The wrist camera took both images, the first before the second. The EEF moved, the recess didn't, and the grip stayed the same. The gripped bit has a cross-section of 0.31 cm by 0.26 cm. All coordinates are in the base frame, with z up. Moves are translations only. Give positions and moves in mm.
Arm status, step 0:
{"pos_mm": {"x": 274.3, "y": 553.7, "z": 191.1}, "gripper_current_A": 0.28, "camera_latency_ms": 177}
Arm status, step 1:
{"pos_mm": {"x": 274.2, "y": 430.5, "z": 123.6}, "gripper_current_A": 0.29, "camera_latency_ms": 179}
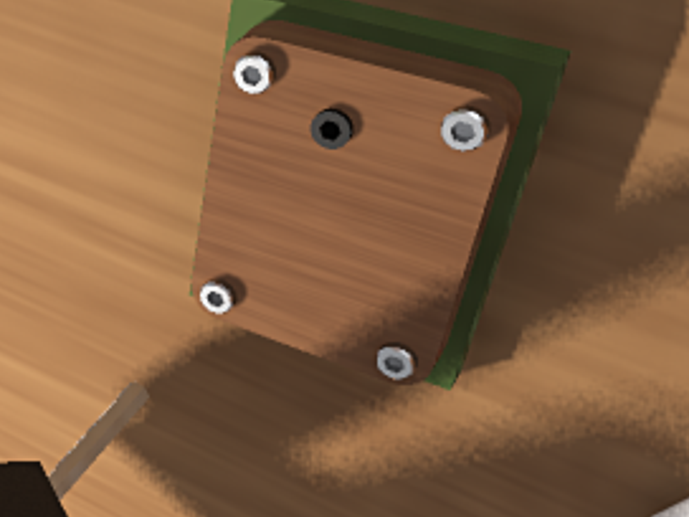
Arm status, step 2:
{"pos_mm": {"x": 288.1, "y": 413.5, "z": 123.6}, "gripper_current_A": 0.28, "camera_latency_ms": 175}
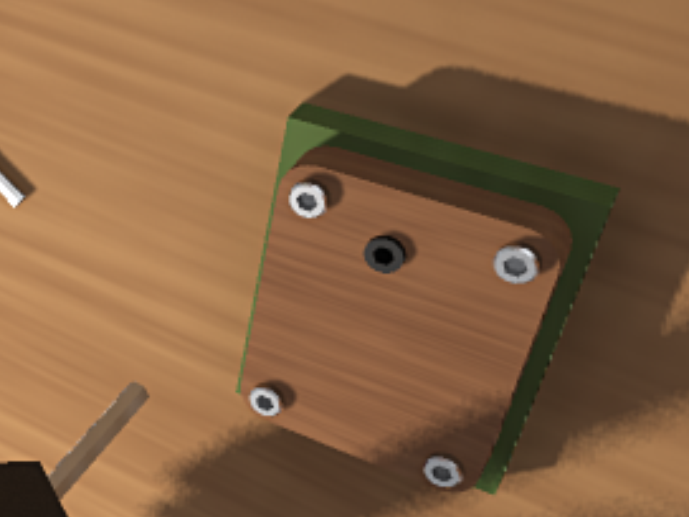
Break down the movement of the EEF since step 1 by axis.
{"x": 13.9, "y": -17.0, "z": 0.0}

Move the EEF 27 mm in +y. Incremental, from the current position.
{"x": 0.0, "y": 27.0, "z": 0.0}
